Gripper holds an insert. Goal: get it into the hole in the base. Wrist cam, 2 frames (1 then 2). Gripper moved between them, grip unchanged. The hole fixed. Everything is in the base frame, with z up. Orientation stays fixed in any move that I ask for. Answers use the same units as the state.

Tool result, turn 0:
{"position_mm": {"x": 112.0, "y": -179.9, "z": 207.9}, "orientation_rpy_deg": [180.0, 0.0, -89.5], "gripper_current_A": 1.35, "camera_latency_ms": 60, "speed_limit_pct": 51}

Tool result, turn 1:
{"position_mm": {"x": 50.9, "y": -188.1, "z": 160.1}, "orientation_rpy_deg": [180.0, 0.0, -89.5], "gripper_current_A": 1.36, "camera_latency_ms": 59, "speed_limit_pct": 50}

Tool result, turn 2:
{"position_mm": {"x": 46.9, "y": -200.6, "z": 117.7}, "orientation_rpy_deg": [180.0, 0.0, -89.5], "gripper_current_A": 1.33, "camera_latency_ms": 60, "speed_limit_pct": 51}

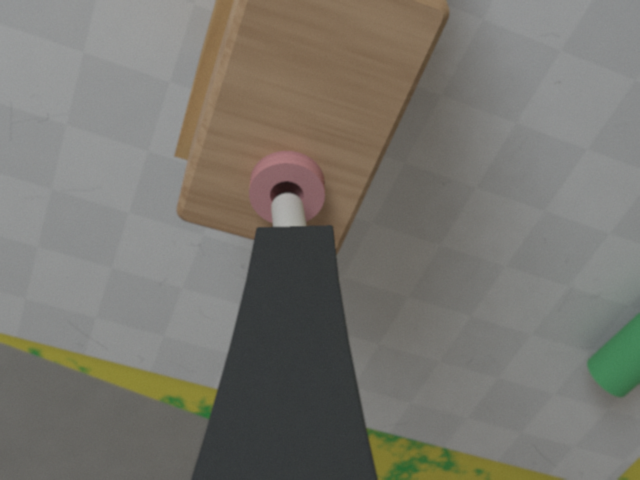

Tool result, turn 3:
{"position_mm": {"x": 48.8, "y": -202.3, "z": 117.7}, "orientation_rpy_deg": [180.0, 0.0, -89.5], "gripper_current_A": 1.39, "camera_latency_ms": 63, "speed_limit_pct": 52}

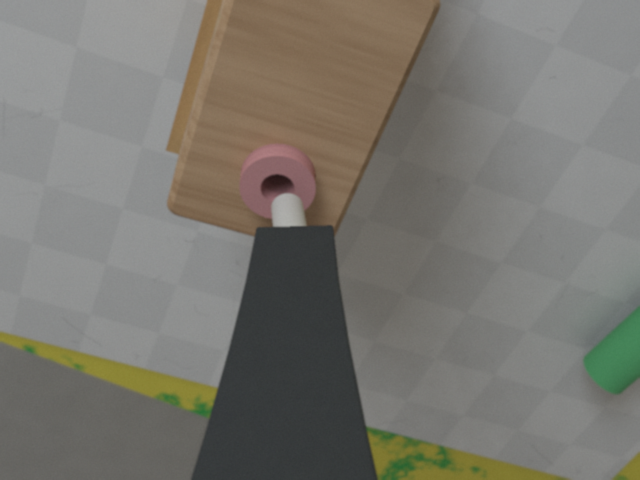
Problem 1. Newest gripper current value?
1.39 A
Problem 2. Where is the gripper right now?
{"x": 48.8, "y": -202.3, "z": 117.7}
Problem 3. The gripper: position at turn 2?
{"x": 46.9, "y": -200.6, "z": 117.7}
